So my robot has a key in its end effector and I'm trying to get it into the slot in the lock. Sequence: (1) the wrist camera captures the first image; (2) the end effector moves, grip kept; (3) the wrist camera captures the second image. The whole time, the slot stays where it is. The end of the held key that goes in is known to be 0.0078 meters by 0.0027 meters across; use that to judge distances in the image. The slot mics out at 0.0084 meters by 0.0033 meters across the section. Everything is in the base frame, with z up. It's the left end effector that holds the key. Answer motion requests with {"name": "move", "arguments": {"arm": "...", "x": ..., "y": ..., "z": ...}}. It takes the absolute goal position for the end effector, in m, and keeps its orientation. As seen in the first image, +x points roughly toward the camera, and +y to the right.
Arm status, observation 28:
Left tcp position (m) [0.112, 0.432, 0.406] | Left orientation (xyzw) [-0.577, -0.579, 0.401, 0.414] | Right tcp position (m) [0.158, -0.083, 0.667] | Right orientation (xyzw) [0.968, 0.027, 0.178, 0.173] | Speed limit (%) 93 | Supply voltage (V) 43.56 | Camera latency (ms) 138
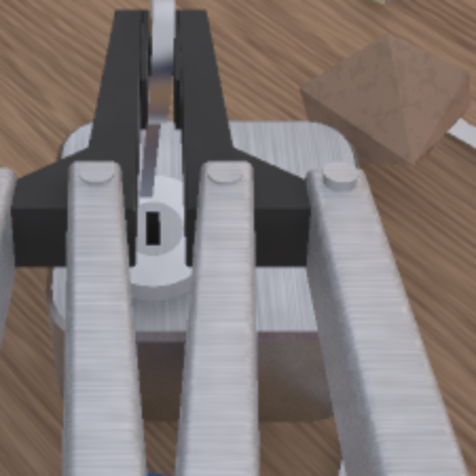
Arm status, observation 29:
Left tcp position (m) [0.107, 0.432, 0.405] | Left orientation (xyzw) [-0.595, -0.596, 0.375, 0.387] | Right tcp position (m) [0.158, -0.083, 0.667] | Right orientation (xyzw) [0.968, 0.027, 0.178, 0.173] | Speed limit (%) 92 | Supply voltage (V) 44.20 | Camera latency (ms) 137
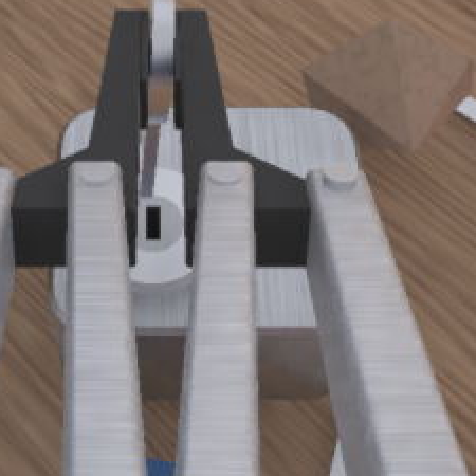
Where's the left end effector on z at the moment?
0.405 m
